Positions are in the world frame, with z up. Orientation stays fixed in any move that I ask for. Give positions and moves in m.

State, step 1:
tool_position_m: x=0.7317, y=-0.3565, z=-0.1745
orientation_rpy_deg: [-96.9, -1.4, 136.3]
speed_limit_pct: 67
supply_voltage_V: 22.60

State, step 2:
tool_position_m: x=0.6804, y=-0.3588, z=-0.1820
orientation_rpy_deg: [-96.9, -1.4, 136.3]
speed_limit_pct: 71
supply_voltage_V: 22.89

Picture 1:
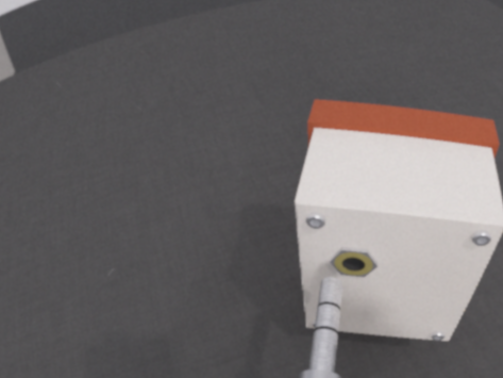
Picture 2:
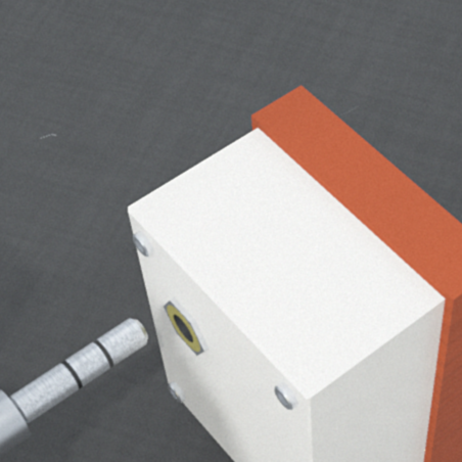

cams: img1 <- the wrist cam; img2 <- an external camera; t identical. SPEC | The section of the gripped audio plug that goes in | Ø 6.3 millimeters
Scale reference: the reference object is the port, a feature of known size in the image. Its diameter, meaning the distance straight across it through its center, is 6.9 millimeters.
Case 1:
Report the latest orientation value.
[-96.9, -1.4, 136.3]
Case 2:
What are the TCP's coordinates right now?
x=0.6804, y=-0.3588, z=-0.1820
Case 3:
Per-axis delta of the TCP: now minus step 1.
x=-0.0513, y=-0.0023, z=-0.0075
